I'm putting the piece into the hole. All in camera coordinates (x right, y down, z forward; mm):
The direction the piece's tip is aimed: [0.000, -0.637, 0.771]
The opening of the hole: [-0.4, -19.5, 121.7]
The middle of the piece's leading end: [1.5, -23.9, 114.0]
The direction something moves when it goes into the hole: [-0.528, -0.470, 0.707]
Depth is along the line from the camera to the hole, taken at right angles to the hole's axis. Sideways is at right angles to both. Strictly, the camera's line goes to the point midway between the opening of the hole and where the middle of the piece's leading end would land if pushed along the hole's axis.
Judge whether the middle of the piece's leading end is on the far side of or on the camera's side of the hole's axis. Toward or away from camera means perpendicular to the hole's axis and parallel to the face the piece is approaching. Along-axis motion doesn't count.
camera's side
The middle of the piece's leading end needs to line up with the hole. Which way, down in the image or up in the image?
down
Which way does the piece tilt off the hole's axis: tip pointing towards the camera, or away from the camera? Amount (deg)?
away, 22 degrees
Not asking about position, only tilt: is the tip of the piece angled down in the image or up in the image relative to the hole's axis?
up
